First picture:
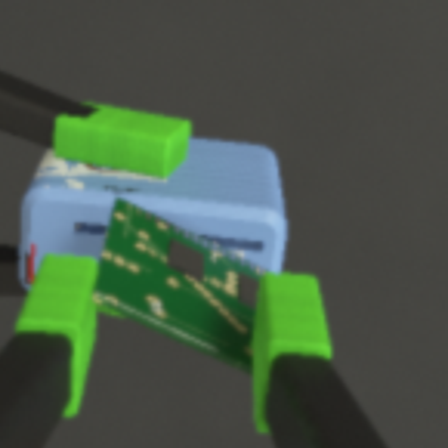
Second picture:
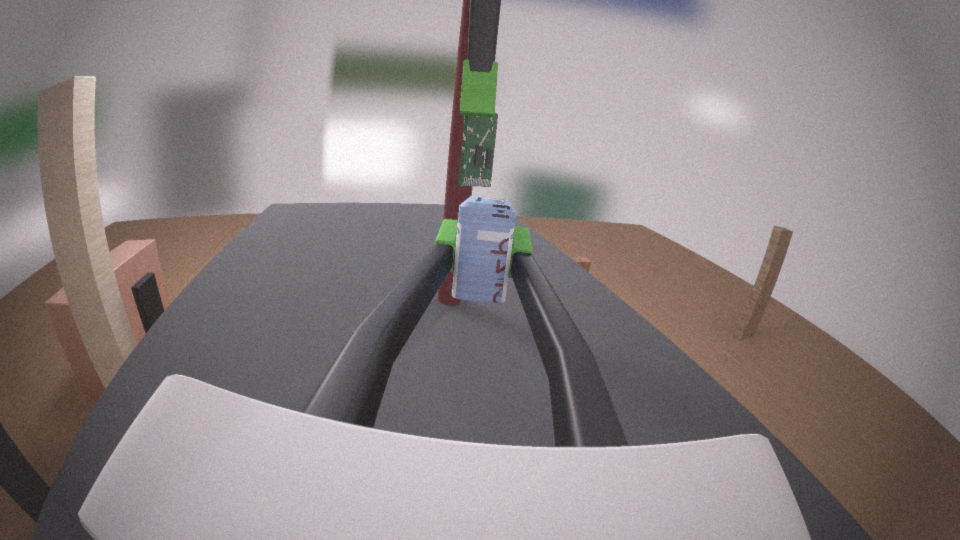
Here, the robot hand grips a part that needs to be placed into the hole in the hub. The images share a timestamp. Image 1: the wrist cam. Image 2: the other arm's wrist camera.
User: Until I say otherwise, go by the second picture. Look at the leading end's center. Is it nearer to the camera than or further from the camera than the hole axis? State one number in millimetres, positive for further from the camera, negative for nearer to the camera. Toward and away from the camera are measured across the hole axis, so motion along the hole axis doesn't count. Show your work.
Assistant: The second picture: leading end at (475, 186), hole at (479, 199)
The first picture: leading end at (201, 241), hole at (168, 236)
Let g be the gap along the axis, d the offset away from the second picture's camera, and s the offset to the right in the second picture
s ≈ -2.2 mm
In the second picture it looks 6.3 mm out along the axis: 1.0 g + 0.06 d = 6.3
In the first picture it looks 6.4 mm across the axis (right is positive): 1.0 d + 0.04 s = 6.4
Solving: g = 5.9 mm, d = 6.5 mm
=> 6.5

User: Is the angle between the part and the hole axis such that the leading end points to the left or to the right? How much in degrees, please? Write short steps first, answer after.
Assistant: Leading end at (475, 186)
30 mm back along its center line: (481, 128)
If it were straight, that would be at (481, 128)
The difference has a component of 0.0 px to the right
At about 1.99 px/mm, that's 0.0 / 1.99 = 0.0 mm
Its rear end leans asin(0.0 / 30) = 0° that way
=> 0°

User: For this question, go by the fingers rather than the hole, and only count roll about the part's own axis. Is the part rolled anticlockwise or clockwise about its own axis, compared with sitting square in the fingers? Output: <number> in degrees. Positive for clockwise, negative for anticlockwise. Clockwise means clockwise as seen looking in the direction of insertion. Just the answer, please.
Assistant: 23

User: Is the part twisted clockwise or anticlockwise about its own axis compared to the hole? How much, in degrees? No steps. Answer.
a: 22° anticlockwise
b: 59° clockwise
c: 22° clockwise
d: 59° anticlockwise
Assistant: c

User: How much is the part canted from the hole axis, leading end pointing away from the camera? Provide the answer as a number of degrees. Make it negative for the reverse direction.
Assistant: 0

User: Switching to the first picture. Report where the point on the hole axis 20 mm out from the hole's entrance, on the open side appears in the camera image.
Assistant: (163, 280)

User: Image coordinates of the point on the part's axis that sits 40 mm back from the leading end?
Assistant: (198, 341)

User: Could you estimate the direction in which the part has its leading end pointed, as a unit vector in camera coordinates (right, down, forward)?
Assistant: [0.02, -0.51, 0.86]

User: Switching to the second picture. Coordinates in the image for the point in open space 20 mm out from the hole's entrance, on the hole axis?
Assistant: (483, 158)

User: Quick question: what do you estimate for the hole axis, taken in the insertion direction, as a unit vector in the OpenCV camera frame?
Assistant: [-0.10, 0.96, 0.26]

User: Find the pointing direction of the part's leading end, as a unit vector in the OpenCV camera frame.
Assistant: [-0.10, 0.96, 0.26]

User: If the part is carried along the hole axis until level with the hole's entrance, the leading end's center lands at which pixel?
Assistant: (474, 197)

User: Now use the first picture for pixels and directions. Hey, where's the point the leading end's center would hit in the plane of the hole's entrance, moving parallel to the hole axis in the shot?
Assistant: (202, 229)

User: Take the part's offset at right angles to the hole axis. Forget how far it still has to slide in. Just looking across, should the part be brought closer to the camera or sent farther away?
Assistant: farther away

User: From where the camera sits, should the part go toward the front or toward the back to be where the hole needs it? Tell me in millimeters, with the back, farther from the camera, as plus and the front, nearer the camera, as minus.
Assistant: +2.2 mm
